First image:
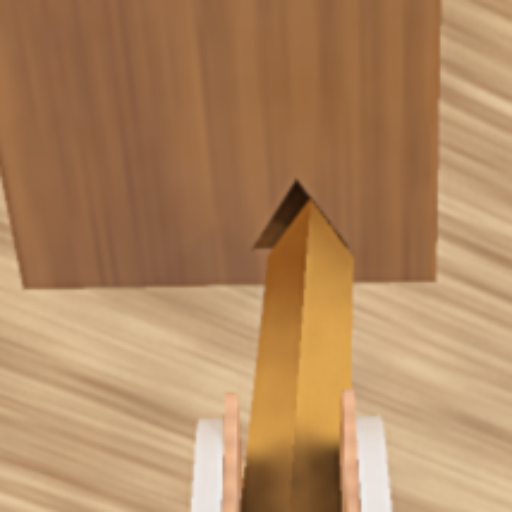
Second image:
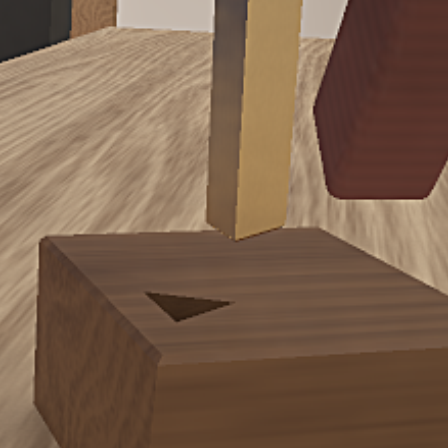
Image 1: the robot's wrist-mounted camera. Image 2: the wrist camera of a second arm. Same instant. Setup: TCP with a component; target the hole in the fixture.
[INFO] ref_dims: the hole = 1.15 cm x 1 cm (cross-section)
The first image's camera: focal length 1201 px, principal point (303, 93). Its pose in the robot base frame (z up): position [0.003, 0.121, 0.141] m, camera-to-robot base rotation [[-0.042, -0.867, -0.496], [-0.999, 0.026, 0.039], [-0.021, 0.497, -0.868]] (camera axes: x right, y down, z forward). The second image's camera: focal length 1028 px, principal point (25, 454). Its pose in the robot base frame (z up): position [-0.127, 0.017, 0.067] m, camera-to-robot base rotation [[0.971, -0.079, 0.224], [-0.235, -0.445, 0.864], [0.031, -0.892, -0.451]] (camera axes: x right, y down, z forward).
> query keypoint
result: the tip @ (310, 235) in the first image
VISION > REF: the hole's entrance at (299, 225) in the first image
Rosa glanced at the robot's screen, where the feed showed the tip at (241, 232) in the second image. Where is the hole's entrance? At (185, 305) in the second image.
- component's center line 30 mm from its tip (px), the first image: (296, 459)
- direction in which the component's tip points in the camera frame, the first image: [0.05, -0.55, 0.83]
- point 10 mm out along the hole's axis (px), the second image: (193, 223)
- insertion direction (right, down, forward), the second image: [-0.03, 0.89, 0.45]
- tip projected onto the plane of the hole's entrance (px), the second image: (231, 307)
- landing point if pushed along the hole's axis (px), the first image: (312, 187)
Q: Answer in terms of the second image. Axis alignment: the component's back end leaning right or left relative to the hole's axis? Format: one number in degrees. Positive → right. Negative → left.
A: -4
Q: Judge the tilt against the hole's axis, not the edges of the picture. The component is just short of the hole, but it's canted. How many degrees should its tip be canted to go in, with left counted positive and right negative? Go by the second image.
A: +4°
